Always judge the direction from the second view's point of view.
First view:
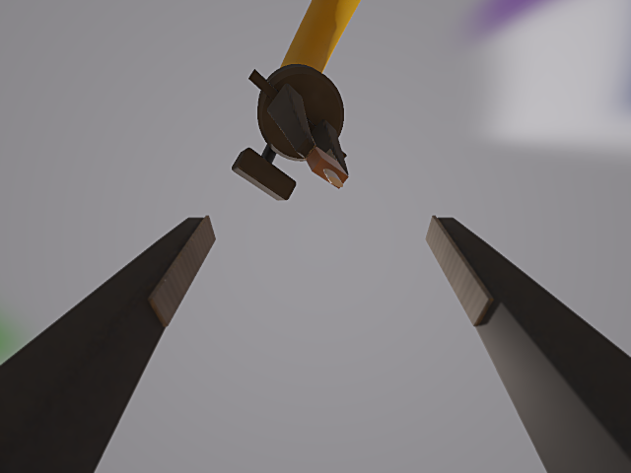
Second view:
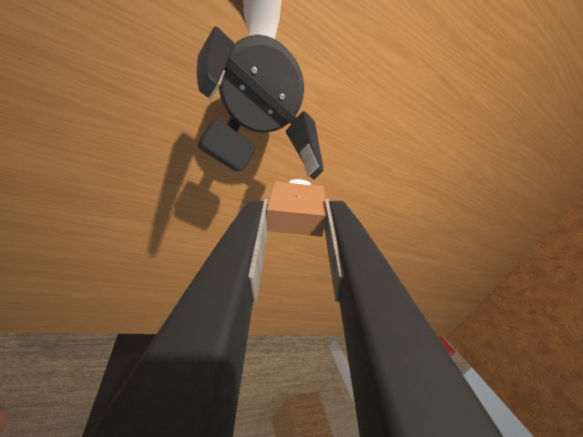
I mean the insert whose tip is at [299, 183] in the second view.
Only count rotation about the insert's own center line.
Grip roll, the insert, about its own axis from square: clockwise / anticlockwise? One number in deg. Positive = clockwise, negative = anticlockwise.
5
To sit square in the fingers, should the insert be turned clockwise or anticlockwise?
Anticlockwise
